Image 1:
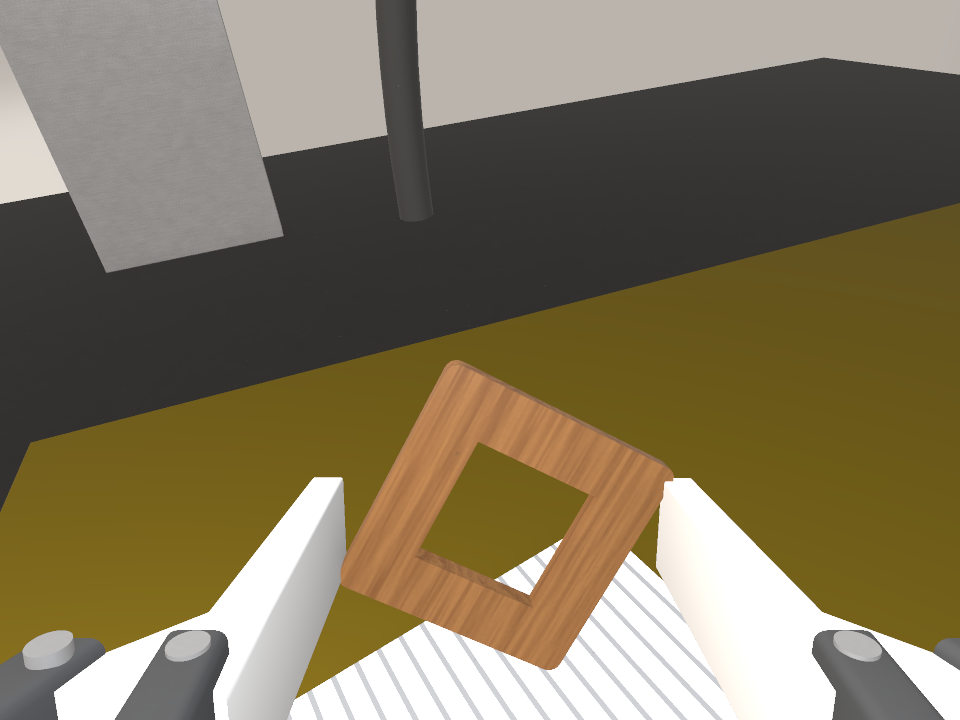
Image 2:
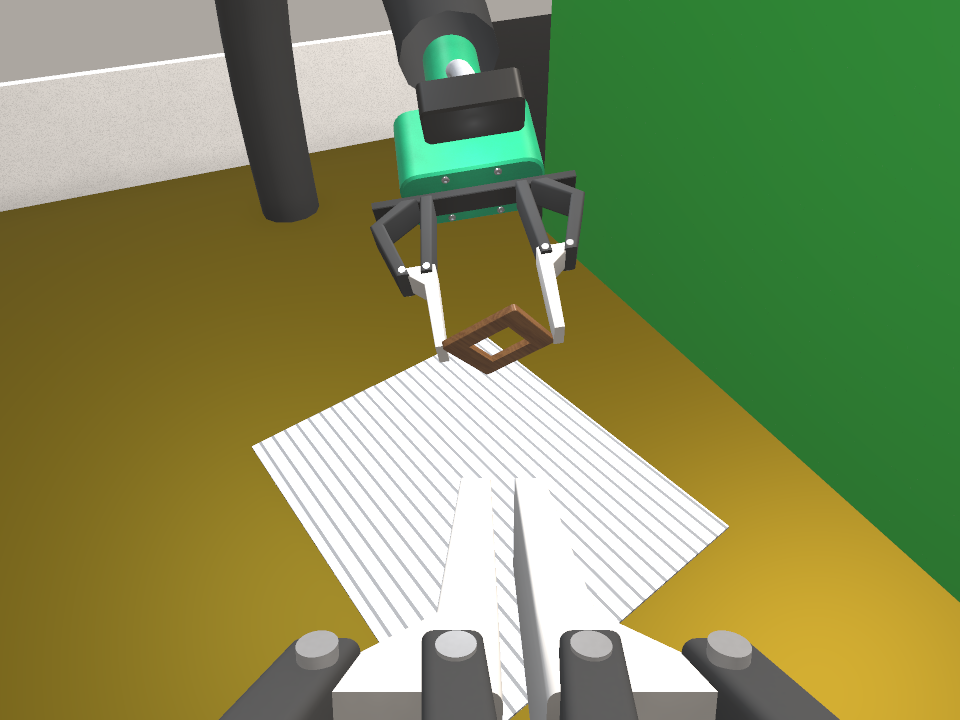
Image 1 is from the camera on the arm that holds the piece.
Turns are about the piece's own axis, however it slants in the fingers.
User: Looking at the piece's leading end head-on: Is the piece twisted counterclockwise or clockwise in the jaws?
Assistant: counterclockwise
